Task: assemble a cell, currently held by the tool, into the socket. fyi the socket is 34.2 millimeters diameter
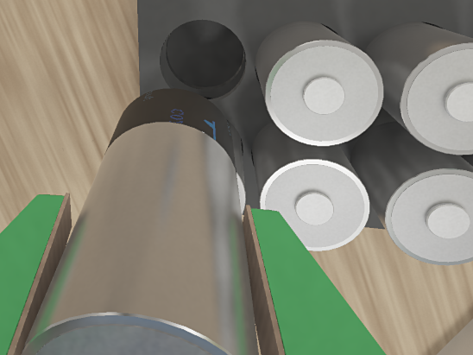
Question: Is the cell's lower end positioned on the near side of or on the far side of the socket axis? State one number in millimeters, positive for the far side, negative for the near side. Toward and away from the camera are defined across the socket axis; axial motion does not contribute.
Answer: 11.5
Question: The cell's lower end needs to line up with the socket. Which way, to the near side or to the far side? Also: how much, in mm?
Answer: Near side, 11.5 mm
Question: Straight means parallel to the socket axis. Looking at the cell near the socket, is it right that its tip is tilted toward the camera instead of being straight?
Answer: Yes
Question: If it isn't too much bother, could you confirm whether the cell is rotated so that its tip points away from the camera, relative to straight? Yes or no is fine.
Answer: No
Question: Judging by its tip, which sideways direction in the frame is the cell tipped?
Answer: Left
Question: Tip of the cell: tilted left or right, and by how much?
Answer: Left by 5°
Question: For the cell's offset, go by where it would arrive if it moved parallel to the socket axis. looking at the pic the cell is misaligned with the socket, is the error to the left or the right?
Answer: to the left
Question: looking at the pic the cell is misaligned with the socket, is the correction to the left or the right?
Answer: to the right
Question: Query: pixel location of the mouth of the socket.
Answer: [202, 62]
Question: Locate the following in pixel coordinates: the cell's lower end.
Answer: [173, 140]
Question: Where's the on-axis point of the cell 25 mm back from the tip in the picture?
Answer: [164, 204]
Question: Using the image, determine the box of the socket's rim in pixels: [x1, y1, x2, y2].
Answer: [159, 20, 246, 102]
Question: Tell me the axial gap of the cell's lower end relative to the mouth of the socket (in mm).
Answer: 45.8 mm
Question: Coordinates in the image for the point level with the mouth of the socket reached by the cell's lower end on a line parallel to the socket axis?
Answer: [188, 87]
